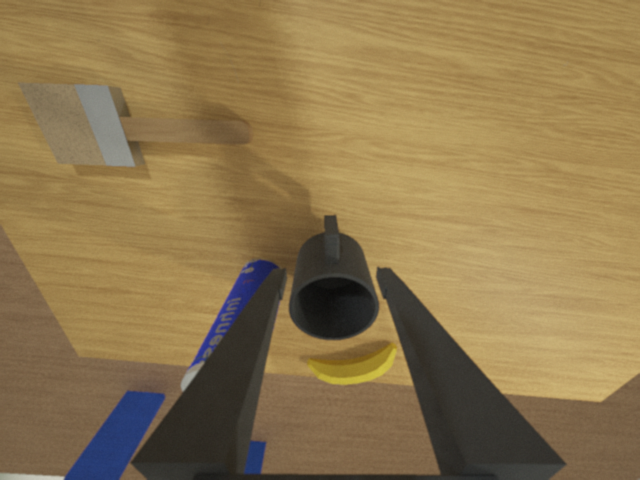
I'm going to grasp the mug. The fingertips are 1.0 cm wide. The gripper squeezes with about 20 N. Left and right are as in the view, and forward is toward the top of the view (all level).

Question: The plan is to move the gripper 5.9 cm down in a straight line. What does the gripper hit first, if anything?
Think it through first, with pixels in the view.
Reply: Path of the gripper's tip: [331, 272] to [329, 236]
Height above the table: 8.5 cm to 2.6 cm
Nothing is in the way.
Answer: Nothing
